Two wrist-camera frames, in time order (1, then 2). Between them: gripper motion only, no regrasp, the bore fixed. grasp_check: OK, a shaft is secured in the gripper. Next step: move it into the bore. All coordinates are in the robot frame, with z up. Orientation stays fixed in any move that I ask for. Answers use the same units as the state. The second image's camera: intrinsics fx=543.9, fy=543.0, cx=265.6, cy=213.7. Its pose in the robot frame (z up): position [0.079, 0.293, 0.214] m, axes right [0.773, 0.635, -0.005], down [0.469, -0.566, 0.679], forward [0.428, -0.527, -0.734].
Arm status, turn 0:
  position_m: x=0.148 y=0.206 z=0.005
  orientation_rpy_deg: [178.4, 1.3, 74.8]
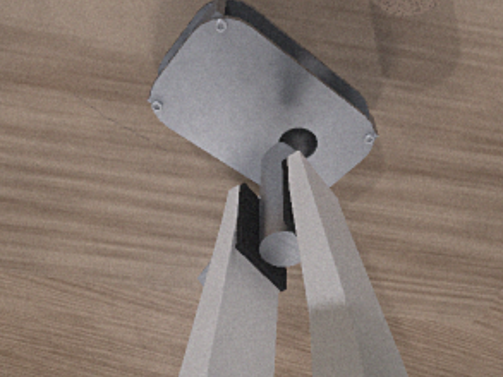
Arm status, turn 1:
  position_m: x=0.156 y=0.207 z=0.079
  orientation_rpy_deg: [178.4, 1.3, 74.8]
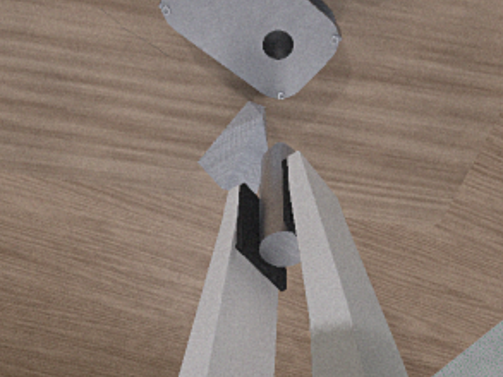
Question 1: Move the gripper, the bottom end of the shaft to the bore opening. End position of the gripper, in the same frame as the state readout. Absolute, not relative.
x=0.156 y=0.207 z=-0.005
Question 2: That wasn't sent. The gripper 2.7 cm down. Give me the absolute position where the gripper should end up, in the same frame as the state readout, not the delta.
x=0.156 y=0.207 z=0.052
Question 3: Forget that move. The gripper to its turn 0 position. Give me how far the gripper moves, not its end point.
x=-0.008 y=-0.001 z=-0.074
